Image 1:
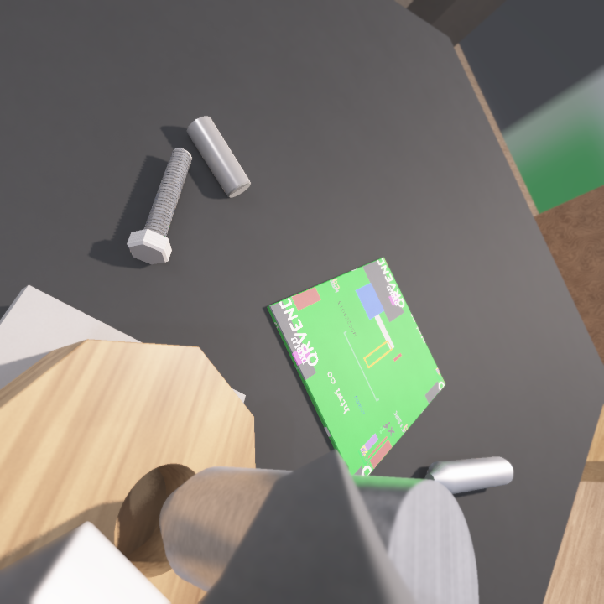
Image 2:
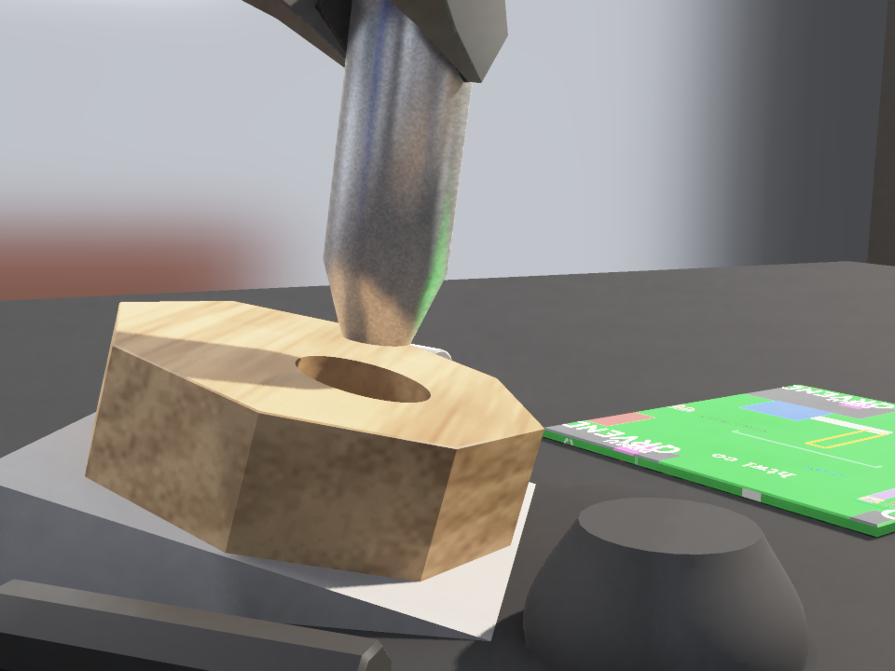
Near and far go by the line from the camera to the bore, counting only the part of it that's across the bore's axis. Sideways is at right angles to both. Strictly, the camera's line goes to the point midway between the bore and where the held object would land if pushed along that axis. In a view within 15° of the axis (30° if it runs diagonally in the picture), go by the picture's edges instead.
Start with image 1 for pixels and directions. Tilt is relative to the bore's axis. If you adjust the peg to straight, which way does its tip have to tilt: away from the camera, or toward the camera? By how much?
Toward the camera, 7 degrees
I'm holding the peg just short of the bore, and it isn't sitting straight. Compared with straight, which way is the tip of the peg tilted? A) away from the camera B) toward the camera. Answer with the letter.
A
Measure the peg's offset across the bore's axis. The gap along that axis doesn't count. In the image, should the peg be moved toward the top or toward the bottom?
Bottom
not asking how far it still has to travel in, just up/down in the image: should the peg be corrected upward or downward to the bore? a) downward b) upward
a
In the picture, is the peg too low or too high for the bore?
It's too high in the picture.
